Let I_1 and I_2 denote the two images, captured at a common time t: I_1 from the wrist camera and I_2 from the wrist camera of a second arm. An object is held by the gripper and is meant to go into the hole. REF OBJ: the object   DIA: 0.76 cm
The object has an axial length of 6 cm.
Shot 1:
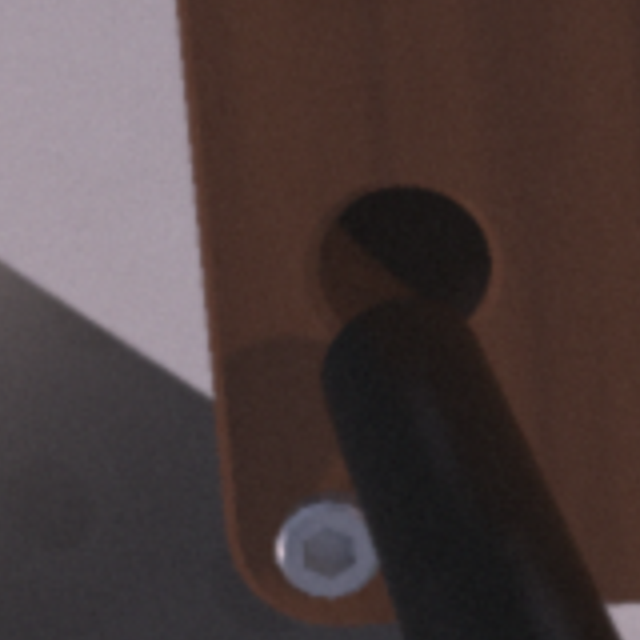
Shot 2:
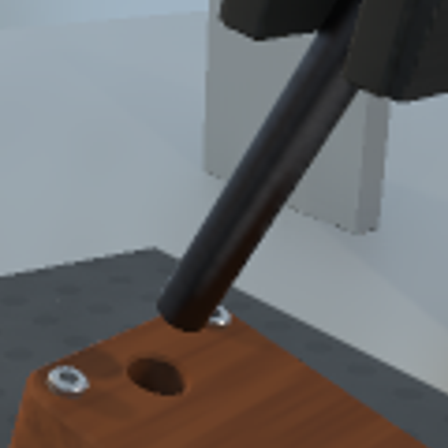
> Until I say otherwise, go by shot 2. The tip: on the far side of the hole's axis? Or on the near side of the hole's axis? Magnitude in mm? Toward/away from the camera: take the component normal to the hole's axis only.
Near side, 0.7 mm
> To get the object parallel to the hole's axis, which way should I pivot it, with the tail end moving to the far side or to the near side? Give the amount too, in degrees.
Far side, 10 degrees
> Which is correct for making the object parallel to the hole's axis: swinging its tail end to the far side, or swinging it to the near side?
Far side
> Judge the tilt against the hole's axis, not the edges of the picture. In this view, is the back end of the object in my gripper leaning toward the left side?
No
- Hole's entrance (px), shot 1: x=404, y=271
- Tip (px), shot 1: x=402, y=372
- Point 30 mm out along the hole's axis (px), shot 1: x=347, y=559
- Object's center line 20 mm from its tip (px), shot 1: x=490, y=589
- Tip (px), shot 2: x=182, y=311
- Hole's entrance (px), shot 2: x=158, y=373
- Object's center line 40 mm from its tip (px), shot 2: x=324, y=84
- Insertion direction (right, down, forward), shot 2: [-0.26, 0.75, 0.60]
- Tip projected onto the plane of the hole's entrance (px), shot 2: x=160, y=377
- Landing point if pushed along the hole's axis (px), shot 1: x=418, y=279
